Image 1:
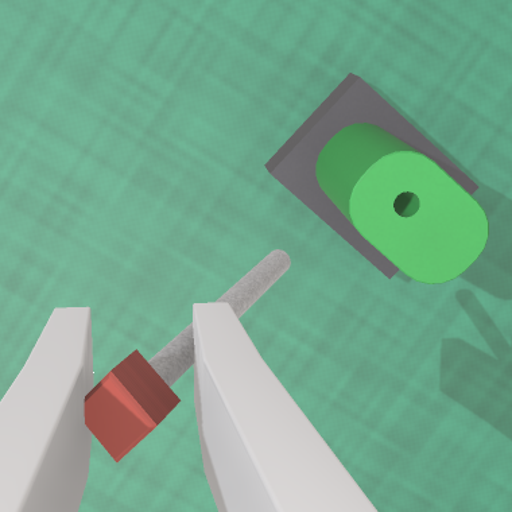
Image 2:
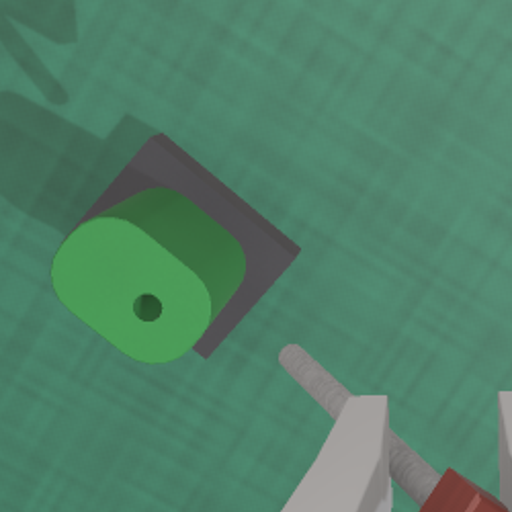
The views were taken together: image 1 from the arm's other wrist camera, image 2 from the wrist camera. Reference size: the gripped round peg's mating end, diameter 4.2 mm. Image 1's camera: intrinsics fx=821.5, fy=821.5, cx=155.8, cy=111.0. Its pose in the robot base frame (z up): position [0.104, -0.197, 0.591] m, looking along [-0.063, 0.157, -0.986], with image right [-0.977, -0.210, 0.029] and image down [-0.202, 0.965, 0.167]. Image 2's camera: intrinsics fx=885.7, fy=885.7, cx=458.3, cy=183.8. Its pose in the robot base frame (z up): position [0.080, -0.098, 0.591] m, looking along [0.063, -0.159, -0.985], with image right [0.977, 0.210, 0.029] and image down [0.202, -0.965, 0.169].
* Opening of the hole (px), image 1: [406, 204]
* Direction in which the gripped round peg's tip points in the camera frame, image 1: [0.45, -0.14, 0.88]
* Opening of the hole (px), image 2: [147, 307]

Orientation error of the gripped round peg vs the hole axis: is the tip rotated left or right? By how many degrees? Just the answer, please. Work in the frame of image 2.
Left, 28 degrees

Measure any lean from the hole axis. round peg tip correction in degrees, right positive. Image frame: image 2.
28
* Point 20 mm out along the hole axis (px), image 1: [441, 233]
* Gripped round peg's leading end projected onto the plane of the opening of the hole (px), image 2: [314, 300]

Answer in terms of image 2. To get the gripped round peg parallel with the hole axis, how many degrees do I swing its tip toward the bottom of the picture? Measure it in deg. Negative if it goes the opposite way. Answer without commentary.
1

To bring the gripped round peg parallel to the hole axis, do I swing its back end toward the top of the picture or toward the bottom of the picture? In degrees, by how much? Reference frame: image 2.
Up, 1 degree
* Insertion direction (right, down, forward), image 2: [-0.03, -0.17, 0.99]
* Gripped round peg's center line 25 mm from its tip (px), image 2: [351, 414]

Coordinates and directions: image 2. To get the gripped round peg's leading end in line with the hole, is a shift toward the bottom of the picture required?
Yes

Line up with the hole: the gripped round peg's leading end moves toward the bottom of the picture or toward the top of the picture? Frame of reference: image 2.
Down
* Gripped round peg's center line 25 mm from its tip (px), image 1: [227, 309]
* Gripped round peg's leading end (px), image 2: [290, 355]
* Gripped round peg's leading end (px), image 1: [280, 260]
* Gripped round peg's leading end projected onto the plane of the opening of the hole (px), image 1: [254, 211]
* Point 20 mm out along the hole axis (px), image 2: [110, 343]

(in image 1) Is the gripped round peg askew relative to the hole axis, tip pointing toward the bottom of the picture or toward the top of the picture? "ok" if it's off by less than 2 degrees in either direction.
ok

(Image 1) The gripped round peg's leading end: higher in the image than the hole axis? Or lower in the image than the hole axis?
Lower

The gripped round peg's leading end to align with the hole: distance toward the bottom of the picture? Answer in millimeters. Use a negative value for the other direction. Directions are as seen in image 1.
-1
